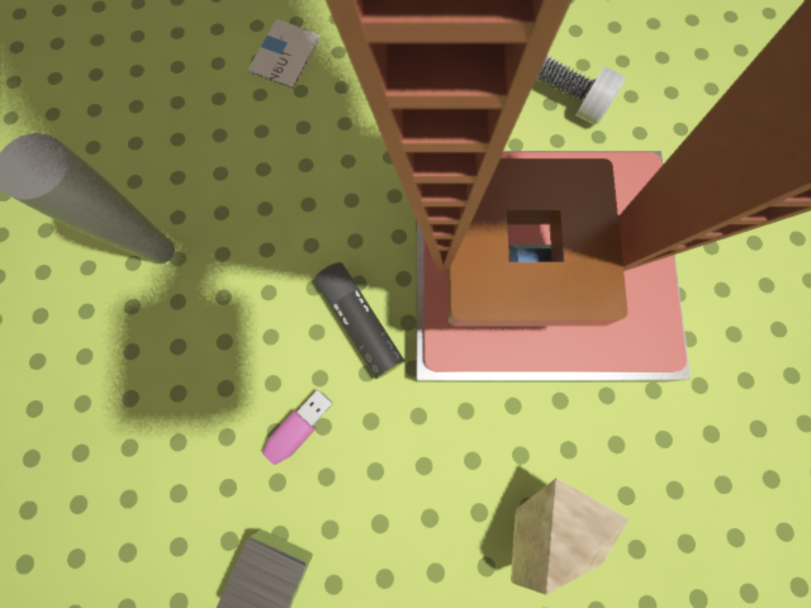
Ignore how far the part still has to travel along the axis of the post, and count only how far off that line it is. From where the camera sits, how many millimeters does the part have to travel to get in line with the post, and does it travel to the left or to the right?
4.1 mm, to the right
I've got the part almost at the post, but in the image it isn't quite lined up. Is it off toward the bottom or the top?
top
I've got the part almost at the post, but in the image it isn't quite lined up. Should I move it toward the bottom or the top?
bottom
